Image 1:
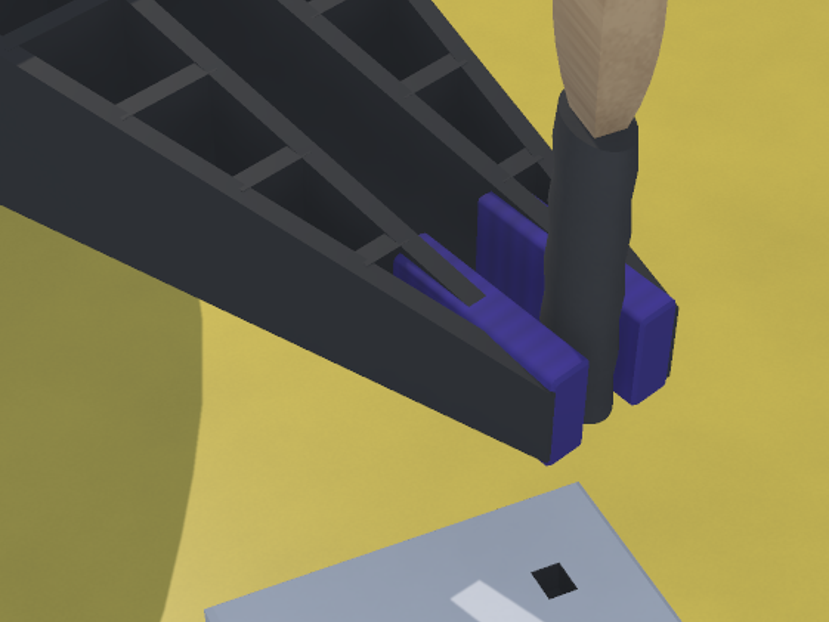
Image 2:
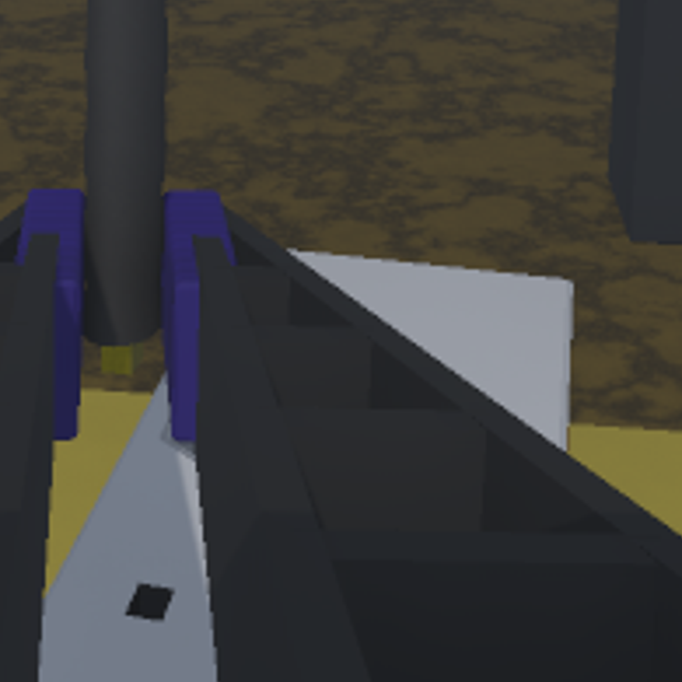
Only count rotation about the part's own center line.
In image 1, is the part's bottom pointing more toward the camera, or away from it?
away
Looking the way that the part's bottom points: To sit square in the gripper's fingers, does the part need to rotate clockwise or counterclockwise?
counterclockwise
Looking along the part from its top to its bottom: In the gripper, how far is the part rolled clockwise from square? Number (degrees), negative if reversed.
16.8
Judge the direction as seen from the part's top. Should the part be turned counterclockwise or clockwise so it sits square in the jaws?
counterclockwise
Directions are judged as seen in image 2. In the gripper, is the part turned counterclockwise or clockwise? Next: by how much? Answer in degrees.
clockwise, 16.8°
